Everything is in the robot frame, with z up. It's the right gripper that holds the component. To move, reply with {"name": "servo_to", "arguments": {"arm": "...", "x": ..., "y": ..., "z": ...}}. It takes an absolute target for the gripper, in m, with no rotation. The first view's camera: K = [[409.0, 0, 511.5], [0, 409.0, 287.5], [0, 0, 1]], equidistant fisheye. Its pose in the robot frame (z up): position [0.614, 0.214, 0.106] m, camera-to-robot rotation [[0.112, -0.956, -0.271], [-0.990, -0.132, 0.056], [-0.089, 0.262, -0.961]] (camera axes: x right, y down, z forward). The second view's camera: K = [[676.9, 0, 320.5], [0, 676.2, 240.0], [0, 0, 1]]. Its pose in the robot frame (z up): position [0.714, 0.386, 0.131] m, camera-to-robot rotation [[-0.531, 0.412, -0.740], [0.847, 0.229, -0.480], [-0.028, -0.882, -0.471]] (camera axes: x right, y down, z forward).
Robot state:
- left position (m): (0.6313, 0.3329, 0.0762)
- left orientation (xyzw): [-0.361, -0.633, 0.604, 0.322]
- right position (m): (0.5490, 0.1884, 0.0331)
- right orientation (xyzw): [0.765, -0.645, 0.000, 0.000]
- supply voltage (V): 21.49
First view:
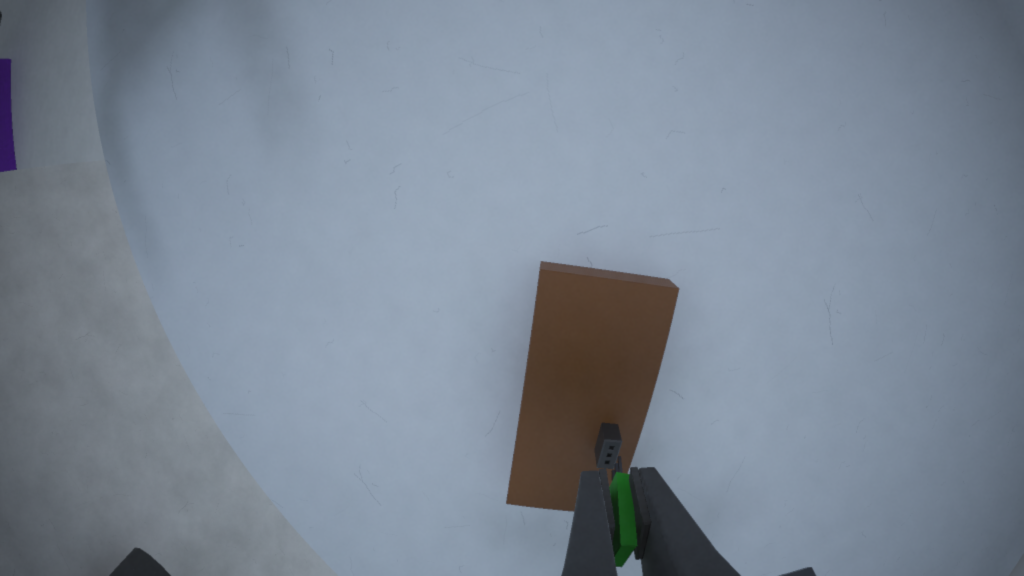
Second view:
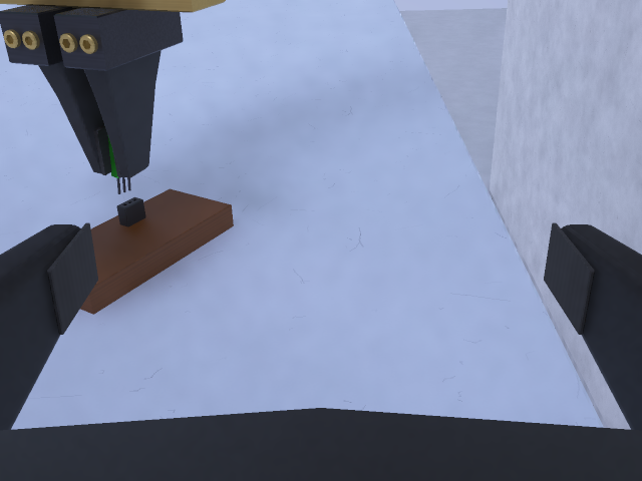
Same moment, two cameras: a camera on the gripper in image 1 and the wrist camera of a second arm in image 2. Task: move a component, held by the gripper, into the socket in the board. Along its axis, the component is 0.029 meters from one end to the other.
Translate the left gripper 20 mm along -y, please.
{"name": "servo_to", "arguments": {"arm": "left", "x": 0.6313, "y": 0.3129, "z": 0.0762}}

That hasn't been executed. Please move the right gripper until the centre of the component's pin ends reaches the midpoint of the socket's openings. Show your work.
Now at (0.5490, 0.1884, 0.0331)
Move by (-0.0008, 0.0011, -0.0045)
x: 0.5490 - 0.0008 = 0.5482
y: 0.1884 + 0.0011 = 0.1895
z: 0.0331 - 0.0045 = 0.0286
=> {"name": "servo_to", "arguments": {"arm": "right", "x": 0.5482, "y": 0.1895, "z": 0.0286}}
